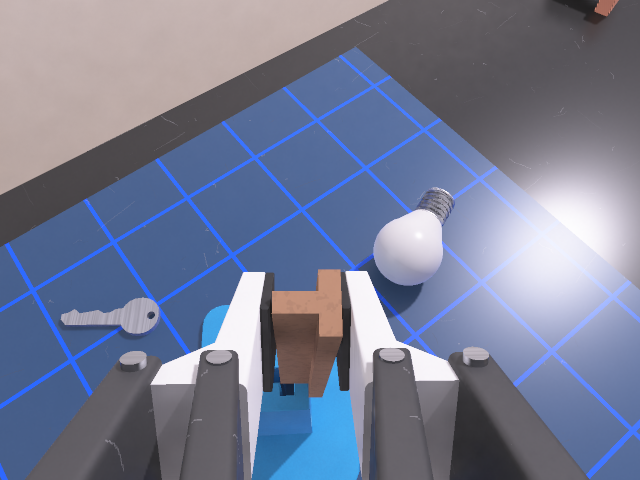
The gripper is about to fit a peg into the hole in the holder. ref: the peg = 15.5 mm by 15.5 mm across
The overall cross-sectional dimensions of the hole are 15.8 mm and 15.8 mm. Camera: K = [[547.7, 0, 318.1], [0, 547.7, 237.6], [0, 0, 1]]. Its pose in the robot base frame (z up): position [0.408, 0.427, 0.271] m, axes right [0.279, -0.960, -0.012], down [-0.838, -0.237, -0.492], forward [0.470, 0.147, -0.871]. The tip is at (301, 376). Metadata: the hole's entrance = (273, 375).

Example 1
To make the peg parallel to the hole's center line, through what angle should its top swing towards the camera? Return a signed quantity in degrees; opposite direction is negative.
-6

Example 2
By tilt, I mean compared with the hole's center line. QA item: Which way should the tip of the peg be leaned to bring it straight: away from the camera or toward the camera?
The tip should be leaned 6° toward the camera.

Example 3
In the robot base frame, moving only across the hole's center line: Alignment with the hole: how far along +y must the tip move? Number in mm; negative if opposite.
11

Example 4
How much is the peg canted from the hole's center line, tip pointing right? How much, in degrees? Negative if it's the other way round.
-2

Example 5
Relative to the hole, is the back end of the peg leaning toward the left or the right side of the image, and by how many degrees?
Toward the right side, 2 degrees

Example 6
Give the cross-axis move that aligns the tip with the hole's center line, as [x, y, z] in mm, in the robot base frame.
[-1.8, 10.9, 0.0]

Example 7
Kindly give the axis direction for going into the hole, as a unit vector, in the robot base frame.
[0.00, 0.00, -1.00]

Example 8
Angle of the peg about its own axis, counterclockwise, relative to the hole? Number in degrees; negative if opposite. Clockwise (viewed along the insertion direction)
-2

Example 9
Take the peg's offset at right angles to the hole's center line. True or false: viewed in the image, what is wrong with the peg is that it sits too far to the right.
True

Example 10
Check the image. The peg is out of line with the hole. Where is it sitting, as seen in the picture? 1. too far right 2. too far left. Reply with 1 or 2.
1

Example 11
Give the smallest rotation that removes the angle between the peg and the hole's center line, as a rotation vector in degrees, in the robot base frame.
[-4, 4, 0]

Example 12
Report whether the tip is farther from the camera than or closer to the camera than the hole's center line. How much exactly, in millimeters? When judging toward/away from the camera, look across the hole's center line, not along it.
Closer, 4 mm

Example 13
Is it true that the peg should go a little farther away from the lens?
Yes
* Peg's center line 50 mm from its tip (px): (303, 345)
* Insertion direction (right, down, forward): [0.01, 0.49, 0.87]
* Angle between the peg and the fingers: 44°
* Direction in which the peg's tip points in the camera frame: [-0.04, 0.41, 0.91]
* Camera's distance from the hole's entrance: 21.7 cm
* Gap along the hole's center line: 3 mm
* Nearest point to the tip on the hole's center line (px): (272, 372)
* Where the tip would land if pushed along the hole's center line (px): (301, 378)
